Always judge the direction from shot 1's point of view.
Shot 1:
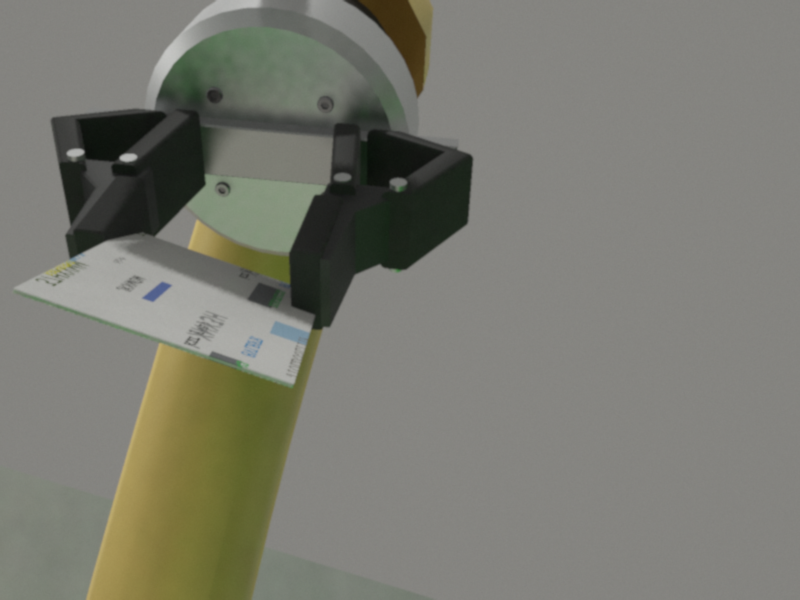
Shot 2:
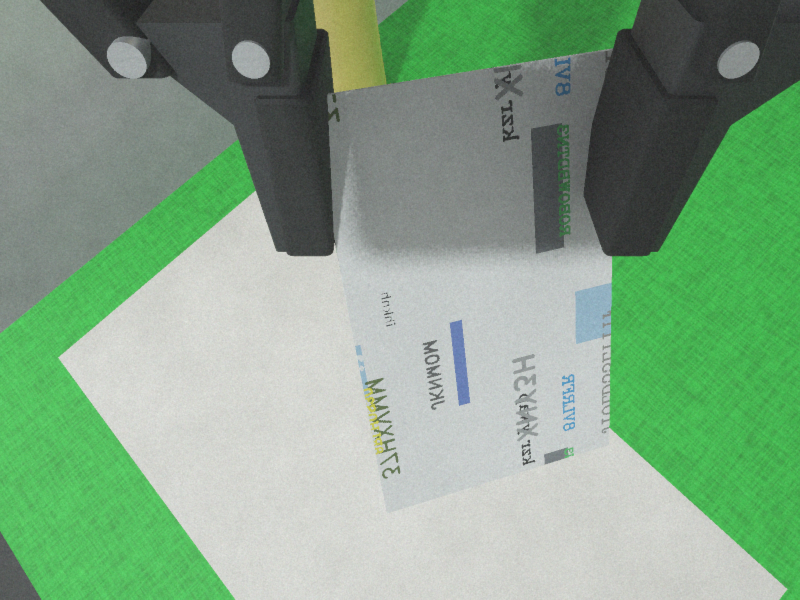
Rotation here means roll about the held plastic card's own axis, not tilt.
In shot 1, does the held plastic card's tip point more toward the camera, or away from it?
Toward
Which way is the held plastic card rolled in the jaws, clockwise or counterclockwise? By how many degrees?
Clockwise, 15°
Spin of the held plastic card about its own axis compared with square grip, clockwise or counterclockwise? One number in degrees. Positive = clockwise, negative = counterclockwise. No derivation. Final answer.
15
